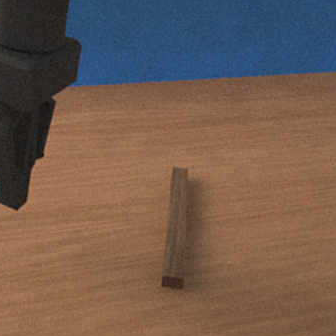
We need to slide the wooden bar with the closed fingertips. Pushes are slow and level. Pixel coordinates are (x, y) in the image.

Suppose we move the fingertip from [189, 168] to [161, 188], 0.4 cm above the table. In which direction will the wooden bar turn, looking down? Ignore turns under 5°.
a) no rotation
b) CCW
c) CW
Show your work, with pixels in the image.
In the image, it goes mostly left.
The center of mass is at [176, 218].
The push's line passes above the center of mass.
Pushing left, above the center of mass, turns it counterclockwise.
Answer: b
